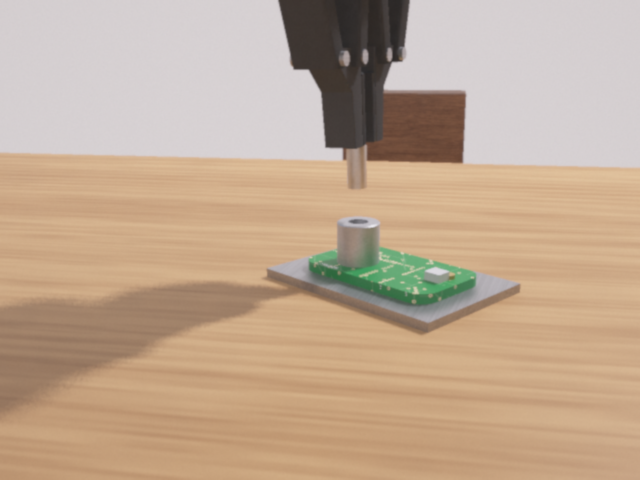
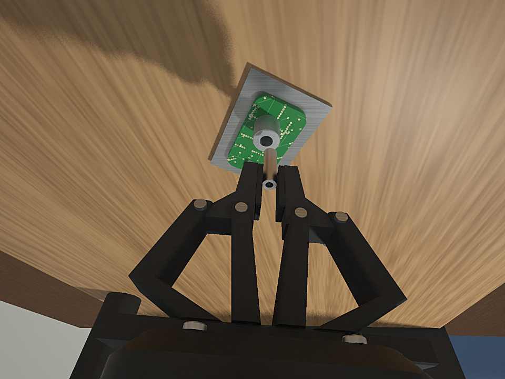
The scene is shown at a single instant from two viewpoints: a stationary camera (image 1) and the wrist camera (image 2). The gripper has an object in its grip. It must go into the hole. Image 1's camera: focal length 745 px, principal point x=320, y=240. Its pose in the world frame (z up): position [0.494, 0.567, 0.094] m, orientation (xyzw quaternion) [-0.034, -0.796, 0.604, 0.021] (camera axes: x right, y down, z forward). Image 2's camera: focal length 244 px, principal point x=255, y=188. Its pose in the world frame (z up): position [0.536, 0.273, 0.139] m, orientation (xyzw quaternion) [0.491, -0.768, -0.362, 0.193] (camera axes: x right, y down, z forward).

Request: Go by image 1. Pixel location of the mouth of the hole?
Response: x=358, y=221

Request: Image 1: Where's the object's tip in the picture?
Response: x=357, y=187

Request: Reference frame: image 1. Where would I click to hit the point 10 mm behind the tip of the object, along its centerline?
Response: x=356, y=159

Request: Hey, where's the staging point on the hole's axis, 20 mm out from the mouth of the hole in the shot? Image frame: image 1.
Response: x=358, y=165

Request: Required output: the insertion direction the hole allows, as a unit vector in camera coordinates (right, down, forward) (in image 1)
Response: [0.01, 0.96, 0.27]

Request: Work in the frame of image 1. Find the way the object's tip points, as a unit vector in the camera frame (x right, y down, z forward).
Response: [0.04, 0.97, 0.26]

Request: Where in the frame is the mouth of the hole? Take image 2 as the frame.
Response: x=266, y=141

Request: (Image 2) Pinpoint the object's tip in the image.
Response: x=270, y=153

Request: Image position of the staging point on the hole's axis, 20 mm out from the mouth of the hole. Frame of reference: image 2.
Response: x=265, y=165

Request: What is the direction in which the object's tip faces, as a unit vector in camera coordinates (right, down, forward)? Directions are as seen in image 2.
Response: [0.06, -0.72, 0.69]

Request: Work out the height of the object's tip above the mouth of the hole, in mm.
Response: 12

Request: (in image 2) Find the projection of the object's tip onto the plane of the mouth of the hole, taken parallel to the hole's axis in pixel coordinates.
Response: x=270, y=139

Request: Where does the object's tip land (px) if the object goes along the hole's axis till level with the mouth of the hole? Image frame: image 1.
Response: x=357, y=219

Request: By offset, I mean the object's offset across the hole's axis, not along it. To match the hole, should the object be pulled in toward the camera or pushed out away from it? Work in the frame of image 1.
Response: Pulled in

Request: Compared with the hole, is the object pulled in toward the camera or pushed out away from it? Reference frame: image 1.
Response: Pushed out
